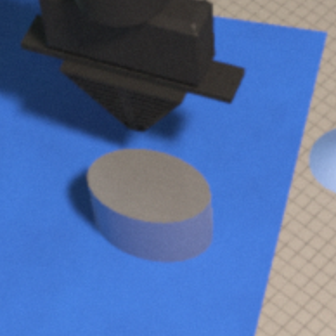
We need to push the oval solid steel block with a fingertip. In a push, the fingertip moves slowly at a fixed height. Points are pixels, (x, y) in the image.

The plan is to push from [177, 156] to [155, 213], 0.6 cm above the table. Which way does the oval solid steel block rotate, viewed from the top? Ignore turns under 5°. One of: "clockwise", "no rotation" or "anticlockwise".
no rotation
